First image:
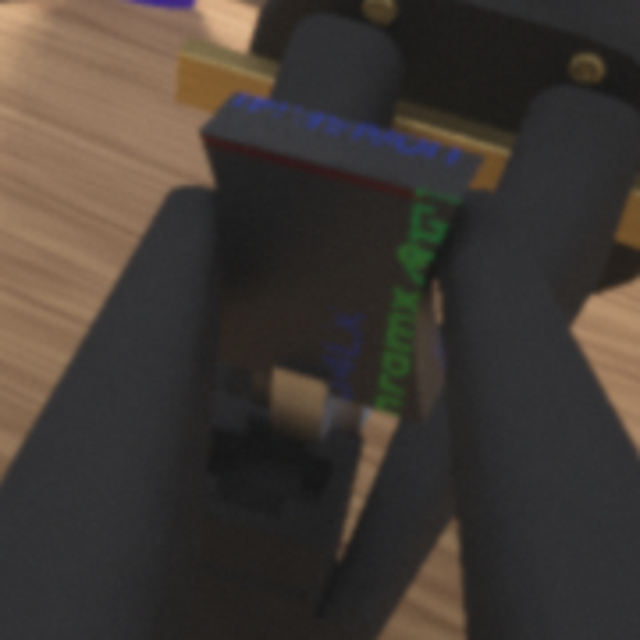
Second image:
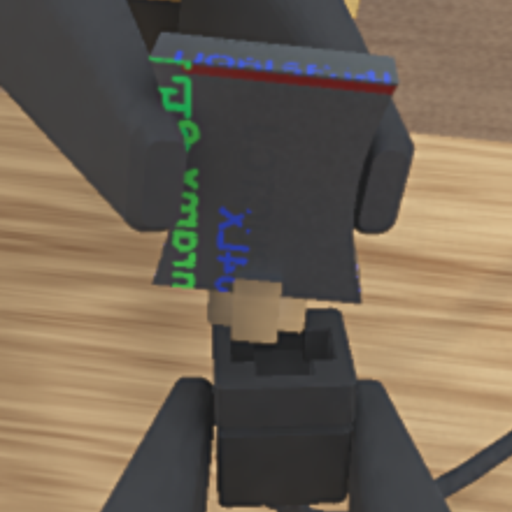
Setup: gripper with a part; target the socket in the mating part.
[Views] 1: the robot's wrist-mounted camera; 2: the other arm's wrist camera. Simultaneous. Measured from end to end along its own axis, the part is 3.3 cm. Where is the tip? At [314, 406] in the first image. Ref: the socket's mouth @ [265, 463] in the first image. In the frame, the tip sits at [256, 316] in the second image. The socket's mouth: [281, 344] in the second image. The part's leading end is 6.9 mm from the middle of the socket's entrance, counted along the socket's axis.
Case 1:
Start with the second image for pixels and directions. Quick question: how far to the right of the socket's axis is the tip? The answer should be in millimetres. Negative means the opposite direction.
-3.4

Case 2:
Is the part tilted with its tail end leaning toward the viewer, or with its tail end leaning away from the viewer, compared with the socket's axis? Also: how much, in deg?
0°

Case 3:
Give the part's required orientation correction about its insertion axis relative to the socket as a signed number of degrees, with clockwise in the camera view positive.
-7°

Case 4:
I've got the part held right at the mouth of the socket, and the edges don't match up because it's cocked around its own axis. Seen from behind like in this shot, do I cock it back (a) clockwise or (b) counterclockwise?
b

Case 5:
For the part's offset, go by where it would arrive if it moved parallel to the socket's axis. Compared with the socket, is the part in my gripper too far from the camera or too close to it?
It's too close to the camera.

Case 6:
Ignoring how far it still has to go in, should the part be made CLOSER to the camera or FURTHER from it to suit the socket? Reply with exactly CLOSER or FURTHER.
FURTHER

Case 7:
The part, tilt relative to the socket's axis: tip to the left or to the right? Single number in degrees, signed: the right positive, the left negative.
-4

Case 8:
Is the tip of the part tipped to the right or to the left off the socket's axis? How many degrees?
4° left

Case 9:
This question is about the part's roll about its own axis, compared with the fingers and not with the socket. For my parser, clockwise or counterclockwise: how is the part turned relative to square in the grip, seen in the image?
clockwise

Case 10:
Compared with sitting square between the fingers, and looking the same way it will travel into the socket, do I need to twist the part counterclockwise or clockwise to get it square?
counterclockwise
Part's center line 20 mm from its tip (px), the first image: [330, 255]
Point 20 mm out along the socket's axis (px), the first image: [289, 322]
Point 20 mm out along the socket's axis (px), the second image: [284, 211]
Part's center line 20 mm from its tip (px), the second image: [267, 171]
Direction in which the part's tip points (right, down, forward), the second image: [-0.09, 0.76, 0.64]
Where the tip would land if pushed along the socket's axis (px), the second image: [256, 359]
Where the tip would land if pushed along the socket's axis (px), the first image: [305, 451]
